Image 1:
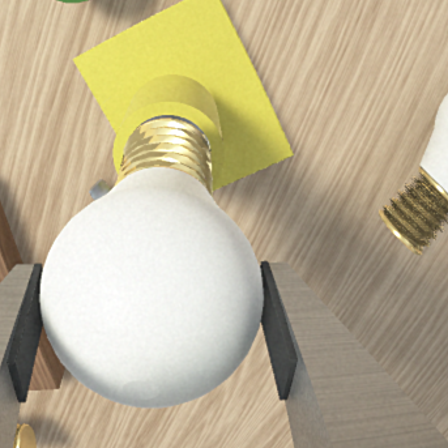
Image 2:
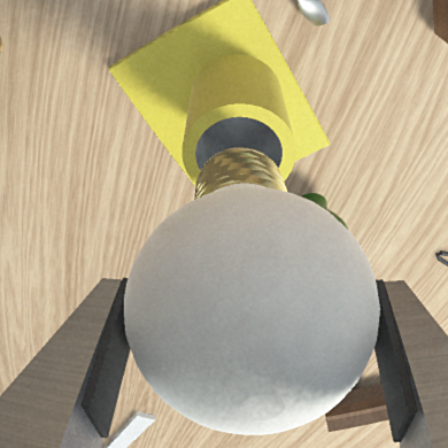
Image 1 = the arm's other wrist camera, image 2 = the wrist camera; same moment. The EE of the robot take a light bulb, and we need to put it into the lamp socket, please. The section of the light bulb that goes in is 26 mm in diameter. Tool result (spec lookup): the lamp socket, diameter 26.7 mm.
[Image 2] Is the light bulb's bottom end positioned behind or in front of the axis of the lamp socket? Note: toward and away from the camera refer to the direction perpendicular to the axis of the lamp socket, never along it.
Behind
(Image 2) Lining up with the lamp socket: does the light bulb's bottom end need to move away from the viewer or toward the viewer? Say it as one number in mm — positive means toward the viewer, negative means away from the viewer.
4
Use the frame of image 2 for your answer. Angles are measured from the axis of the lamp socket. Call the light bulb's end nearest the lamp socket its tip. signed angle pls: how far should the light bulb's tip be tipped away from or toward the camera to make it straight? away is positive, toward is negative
-12°
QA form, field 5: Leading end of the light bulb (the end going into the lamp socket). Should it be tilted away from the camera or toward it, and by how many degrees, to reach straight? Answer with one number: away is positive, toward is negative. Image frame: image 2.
-12°
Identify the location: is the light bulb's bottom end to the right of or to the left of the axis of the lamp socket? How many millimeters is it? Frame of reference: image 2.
0 mm
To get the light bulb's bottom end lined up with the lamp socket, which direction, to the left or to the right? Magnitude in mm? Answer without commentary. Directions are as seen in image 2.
0 mm
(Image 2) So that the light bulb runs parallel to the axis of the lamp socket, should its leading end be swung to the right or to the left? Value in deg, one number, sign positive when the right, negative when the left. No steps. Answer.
1
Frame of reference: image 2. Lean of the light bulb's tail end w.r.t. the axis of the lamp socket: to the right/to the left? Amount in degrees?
Right, 1°
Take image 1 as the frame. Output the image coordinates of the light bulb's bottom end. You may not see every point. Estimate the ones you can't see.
(167, 154)
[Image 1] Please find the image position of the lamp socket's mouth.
(168, 155)
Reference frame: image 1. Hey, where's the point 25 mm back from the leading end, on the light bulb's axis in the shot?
(161, 207)
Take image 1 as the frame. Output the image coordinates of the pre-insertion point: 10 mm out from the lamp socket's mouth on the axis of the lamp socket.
(167, 167)
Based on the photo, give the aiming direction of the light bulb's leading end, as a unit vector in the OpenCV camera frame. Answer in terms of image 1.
[0.08, -0.63, 0.77]
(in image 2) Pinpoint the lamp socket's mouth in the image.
(239, 155)
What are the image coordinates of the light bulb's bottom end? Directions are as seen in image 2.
(239, 186)
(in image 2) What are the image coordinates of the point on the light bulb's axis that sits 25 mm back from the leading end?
(243, 230)
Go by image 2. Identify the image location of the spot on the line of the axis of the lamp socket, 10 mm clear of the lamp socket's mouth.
(240, 174)
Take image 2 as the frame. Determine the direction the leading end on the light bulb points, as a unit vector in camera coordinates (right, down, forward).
[-0.09, -0.28, 0.96]
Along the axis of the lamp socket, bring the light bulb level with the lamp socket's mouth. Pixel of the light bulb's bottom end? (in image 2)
(238, 166)
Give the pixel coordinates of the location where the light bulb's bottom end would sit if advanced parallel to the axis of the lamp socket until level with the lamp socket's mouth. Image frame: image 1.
(169, 143)
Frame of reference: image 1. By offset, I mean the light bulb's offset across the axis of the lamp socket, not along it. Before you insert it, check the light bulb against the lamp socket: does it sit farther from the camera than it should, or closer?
Closer
